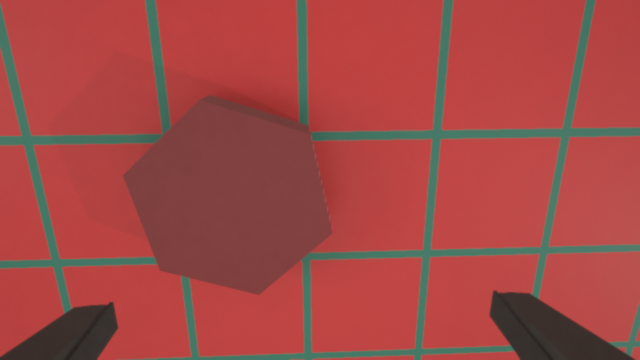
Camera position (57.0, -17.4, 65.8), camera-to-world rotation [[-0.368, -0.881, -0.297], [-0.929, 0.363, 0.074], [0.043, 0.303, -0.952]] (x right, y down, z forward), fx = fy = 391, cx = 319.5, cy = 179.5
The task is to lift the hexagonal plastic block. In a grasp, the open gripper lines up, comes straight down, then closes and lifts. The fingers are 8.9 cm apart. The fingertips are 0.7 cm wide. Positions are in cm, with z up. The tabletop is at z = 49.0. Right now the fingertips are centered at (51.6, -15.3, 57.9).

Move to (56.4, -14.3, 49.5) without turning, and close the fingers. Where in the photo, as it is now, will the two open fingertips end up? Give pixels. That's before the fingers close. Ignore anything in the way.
(127, 99) and (347, 96)

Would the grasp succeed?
No.
